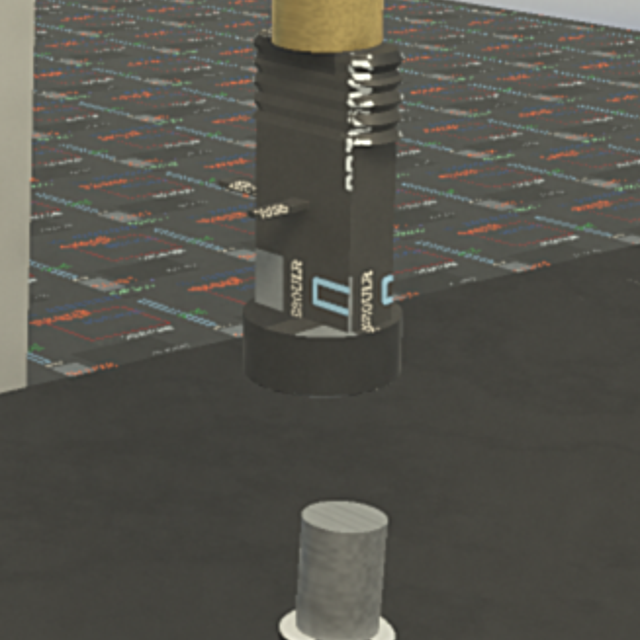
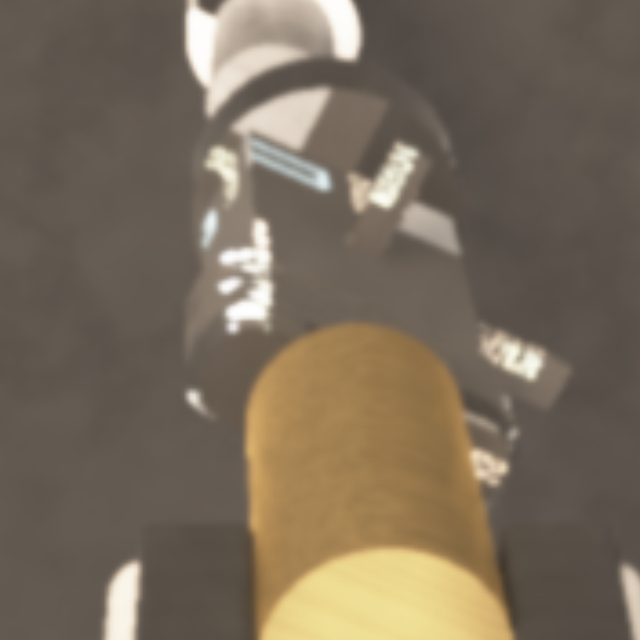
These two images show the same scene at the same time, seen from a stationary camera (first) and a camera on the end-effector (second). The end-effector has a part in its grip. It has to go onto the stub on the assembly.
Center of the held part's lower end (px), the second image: (322, 179)
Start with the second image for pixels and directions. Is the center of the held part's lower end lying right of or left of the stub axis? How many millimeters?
4 mm right
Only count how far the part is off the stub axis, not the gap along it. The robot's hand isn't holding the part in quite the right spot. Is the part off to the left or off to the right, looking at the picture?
It's off to the right.
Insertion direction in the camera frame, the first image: [-0.03, 0.96, 0.29]
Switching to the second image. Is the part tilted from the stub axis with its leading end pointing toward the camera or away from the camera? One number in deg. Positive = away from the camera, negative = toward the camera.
+3
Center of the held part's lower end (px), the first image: (321, 369)
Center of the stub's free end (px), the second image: (273, 106)
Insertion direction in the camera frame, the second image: [0.00, -0.42, 0.91]
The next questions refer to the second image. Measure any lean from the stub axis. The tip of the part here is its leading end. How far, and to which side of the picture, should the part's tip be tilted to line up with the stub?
2° to the right
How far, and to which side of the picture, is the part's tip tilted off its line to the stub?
2° to the left
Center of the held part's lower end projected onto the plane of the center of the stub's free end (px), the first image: (311, 517)
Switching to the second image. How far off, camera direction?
2 mm too close to the camera.
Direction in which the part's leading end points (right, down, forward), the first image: [0.02, 0.94, 0.33]
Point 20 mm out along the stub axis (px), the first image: (353, 382)
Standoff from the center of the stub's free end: 22 mm
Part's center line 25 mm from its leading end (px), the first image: (324, 195)
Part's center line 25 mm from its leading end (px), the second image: (338, 298)
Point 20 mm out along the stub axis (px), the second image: (274, 198)
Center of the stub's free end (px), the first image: (344, 516)
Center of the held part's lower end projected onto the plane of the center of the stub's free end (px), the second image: (318, 81)
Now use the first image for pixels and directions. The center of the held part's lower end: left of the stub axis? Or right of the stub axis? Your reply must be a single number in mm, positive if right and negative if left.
-5
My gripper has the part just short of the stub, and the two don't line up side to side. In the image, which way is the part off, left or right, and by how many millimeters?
Left, 5 mm
